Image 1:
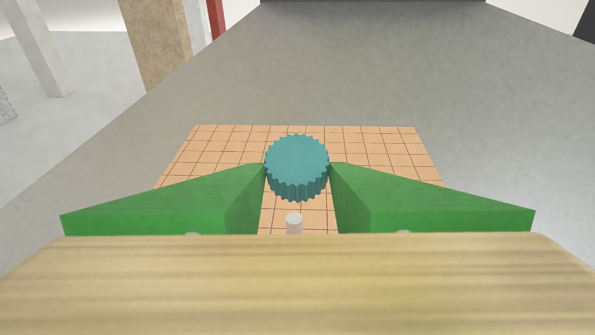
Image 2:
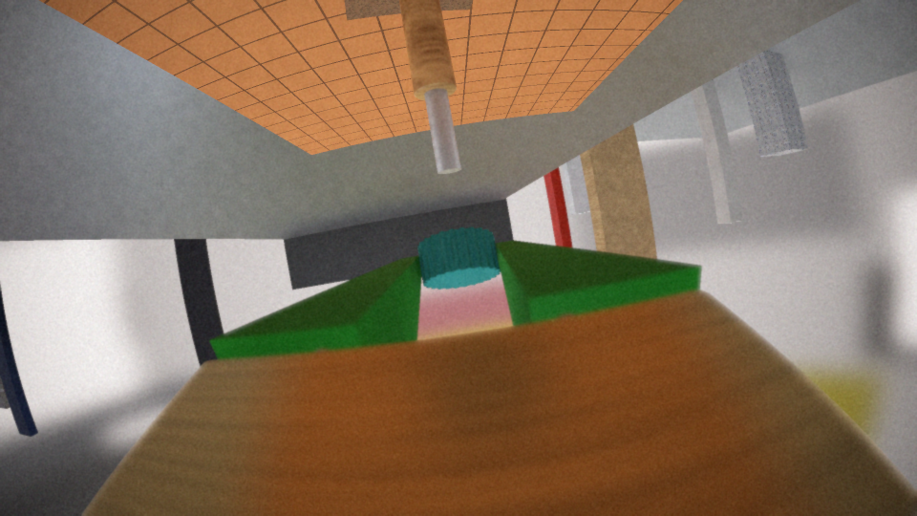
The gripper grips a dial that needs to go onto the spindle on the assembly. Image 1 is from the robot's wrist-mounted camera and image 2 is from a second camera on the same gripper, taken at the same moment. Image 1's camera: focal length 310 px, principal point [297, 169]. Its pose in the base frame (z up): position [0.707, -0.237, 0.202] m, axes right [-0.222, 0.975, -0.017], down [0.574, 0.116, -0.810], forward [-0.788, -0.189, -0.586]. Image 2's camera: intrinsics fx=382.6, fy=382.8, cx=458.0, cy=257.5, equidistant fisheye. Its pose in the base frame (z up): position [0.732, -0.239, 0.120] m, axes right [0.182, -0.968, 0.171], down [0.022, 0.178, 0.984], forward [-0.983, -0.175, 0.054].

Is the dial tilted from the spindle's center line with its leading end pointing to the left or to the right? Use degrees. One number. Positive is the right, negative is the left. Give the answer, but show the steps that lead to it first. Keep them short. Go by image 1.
Leading end at [297, 176]
10 mm back along its center line: [296, 162]
If it were straight, that would be at [297, 156]
The difference has a component of 0.6 px to the left
At about 2.47 px/mm, that's 0.6 / 2.47 = 0.2 mm
Its back end leans asin(0.2 / 10) = 1° that way, so its leading end points to the right
Answer: 1
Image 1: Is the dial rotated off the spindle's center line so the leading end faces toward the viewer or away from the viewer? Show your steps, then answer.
If it were straight, the dial would be seen about 53° from end-on
It's seen about 33° from end-on
Its back end leans 53 - 33 = 20° toward the viewer, so its leading end points away from the viewer
Answer: away
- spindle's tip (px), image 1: [294, 218]
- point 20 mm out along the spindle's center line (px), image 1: [293, 184]
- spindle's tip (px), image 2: [449, 171]
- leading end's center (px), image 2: [455, 242]
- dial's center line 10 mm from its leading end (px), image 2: [460, 270]
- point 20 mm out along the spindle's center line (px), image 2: [459, 229]
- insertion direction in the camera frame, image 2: [-0.17, -0.98, -0.05]
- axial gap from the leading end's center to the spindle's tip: 24.1 mm
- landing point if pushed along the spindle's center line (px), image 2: [443, 172]
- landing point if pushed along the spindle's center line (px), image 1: [298, 216]
